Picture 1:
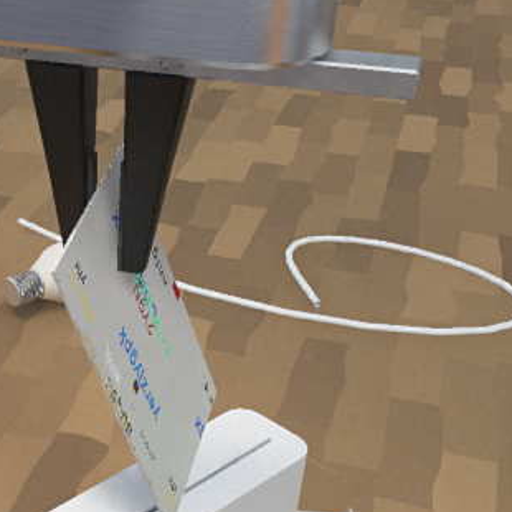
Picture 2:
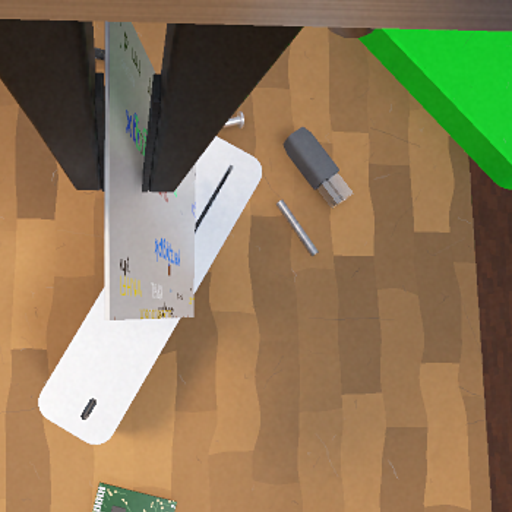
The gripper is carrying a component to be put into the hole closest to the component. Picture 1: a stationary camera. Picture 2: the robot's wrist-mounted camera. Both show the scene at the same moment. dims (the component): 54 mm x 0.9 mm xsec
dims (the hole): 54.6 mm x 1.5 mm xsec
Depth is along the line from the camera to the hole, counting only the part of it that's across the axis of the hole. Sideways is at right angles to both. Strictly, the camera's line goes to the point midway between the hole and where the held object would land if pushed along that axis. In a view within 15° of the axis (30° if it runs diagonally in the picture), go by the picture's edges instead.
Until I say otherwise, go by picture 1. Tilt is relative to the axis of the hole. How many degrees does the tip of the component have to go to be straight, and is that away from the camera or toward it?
7.0°, toward the camera
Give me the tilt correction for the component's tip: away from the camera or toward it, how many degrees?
Toward the camera, 7.0°
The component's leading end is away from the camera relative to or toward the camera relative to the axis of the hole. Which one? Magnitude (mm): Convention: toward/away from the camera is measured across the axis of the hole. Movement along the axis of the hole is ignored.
Toward, 9.2 mm
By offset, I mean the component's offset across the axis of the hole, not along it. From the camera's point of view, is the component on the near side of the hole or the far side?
The near side.
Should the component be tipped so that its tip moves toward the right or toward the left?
Its tip should move toward the left.
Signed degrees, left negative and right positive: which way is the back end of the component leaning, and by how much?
-20.1°
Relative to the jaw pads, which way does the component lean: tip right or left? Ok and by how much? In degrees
Right, 18.5°
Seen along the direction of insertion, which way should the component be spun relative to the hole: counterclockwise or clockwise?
It should be spun clockwise.
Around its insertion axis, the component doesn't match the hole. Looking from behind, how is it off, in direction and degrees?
Counter-clockwise by 28.6°
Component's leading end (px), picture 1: [194, 457]
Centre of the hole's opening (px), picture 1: [210, 474]
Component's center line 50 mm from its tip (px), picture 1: [138, 320]
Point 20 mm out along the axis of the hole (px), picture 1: [216, 420]
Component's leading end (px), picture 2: [193, 238]
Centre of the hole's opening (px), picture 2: [197, 224]
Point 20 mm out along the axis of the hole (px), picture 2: [207, 202]
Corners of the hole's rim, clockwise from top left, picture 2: [229, 165], [233, 167], [163, 285], [160, 283]
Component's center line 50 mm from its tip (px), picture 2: [159, 204]
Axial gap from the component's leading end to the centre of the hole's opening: 13.1 mm
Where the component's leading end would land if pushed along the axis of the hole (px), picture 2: [187, 250]
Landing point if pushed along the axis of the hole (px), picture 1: [190, 492]
